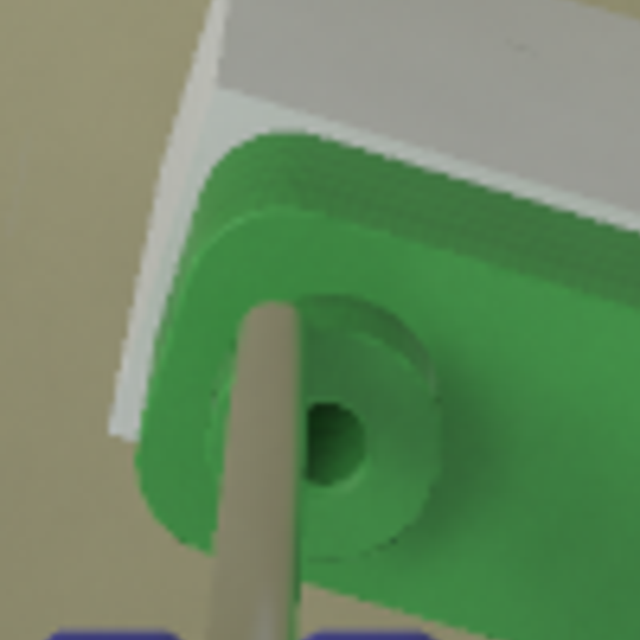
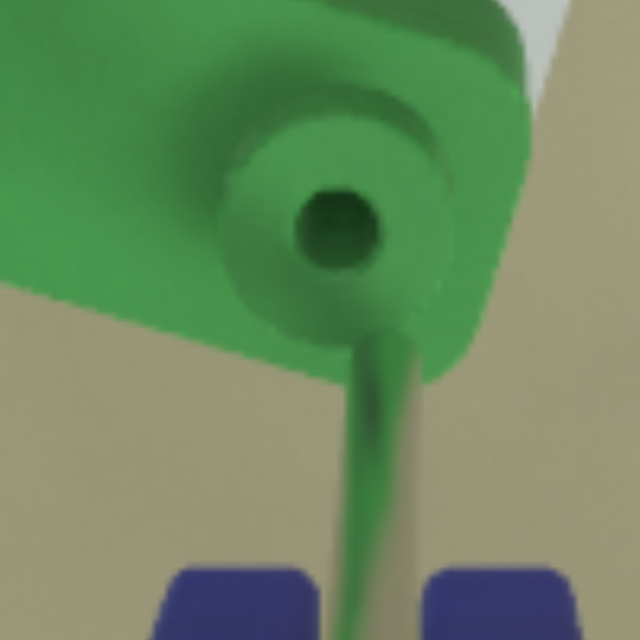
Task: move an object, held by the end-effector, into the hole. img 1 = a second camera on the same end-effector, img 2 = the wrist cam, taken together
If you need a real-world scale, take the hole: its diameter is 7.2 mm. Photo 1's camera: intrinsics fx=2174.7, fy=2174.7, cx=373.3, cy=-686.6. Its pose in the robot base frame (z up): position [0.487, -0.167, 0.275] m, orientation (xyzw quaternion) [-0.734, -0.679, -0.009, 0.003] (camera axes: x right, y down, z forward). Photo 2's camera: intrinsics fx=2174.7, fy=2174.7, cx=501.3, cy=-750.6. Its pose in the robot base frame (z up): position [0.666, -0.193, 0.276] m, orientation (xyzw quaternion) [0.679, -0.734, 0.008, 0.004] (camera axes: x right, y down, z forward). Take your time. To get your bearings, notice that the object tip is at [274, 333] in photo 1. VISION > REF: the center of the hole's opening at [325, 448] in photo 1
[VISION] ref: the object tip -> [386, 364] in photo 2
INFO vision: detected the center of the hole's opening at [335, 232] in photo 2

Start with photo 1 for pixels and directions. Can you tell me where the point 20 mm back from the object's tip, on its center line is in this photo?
[263, 477]
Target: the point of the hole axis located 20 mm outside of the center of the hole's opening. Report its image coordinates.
[324, 587]
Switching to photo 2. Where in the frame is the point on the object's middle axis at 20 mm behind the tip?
[379, 479]
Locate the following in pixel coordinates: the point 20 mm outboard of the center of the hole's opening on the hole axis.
[320, 349]
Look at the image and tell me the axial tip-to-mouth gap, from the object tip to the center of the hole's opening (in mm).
1.3
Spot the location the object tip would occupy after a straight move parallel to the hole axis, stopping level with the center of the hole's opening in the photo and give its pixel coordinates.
[386, 356]
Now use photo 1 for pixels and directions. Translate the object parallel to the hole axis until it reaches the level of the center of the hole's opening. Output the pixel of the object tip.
[275, 325]
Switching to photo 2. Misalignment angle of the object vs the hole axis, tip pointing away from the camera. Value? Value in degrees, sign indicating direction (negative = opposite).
4
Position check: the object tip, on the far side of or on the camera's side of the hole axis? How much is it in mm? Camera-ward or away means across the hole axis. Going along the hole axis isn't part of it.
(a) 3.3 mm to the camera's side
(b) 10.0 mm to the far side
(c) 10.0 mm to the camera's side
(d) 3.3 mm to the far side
b
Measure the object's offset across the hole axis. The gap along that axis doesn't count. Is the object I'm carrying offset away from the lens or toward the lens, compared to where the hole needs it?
It's offset away from the lens.
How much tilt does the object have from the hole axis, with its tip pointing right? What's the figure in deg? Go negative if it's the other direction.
0
